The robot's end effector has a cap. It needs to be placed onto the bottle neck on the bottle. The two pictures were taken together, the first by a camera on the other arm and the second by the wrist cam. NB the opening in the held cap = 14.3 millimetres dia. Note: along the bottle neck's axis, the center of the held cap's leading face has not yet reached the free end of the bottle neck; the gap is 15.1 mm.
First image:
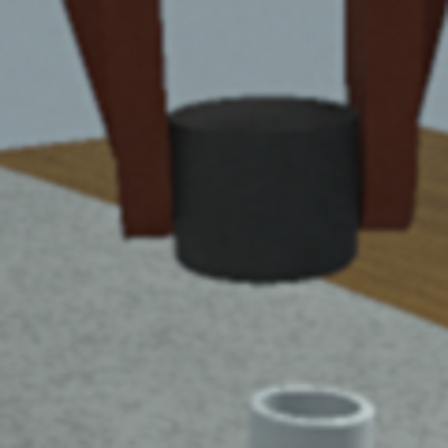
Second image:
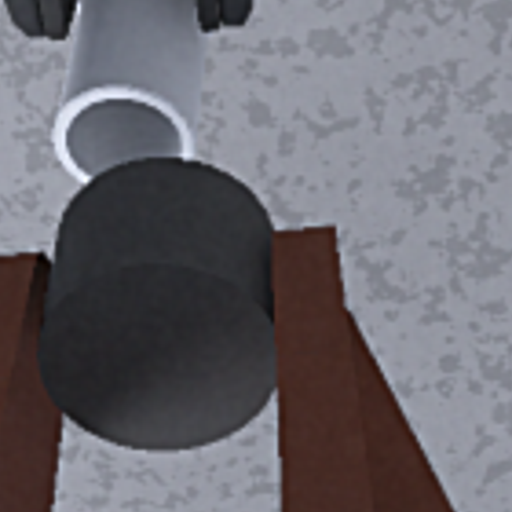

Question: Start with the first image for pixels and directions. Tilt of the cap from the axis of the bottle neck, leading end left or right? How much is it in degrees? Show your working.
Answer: Leading end at (265, 255)
10 mm back along its center line: (263, 153)
If it were straight, that would be at (269, 151)
The difference has a component of 5.6 px left
At about 10.85 px/mm, that's 5.6 / 10.85 = 0.5 mm
Its tail end leans asin(0.5 / 10) = 3° that way, so its leading end points right
Final answer: Right, 3°

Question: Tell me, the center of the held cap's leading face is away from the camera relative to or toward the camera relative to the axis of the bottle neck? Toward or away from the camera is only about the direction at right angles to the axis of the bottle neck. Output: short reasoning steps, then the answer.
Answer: The first image: leading end at (265, 255), bottle neck at (311, 403)
The second image: leading end at (167, 247), bottle neck at (124, 144)
Let g be the gap along the axis, d the offset away from the first image's camera, and s the offset to the right in the first image
s ≈ -5.1 mm
In the first image it looks 13.8 mm out along the axis: 0.96 g + 0.29 d + 0.01 s = 13.8
In the second image it looks 7.4 mm out along the axis: 0.64 g + 0.75 d + 0.14 s = 7.4
Solving: g = 15.0 mm, d = -2.0 mm
Final answer: Toward

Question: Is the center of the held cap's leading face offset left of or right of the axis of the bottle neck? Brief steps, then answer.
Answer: Leading end at (265, 255), bottle neck at (311, 403)
Gap along the axis ≈ 15.1 mm
Pushed straight on, it lands at (259, 407)
Its miss has a component of 51.4 px left
Scale that way ≈ 10.11 px/mm
Offset = 51.4 / 10.11 = 5.1 mm
Final answer: Left

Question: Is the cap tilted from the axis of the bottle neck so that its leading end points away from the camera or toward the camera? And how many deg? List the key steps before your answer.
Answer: If it were straight, the cap would be seen about 80° from end-on
It's seen about 72° from end-on
Its tail end leans 80 - 72 = 8° toward the camera, so its leading end points away from the camera
Final answer: Away, 8°
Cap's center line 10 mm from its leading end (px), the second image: (162, 327)
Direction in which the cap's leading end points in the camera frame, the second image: [-0.02, -0.57, 0.82]
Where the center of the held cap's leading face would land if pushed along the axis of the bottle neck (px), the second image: (181, 127)
